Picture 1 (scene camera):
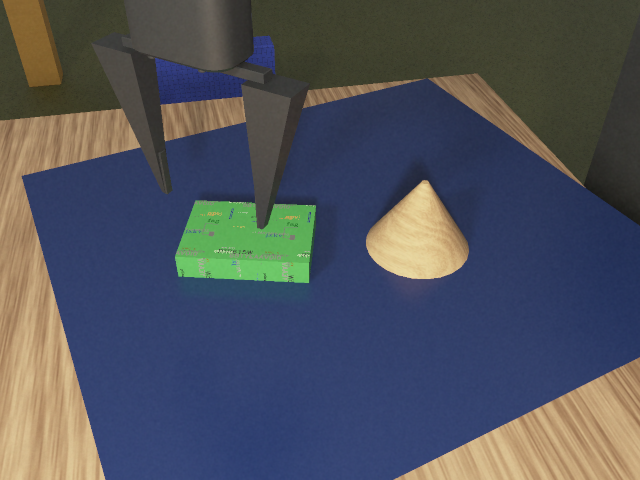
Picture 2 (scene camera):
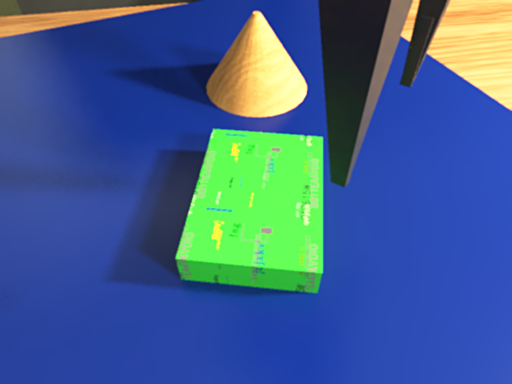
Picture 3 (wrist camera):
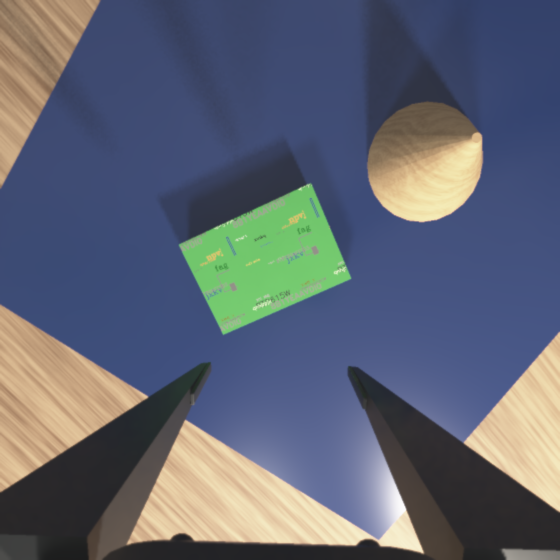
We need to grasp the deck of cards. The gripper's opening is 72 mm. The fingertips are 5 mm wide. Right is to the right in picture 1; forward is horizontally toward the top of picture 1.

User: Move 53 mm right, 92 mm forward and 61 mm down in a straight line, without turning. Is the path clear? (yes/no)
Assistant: yes
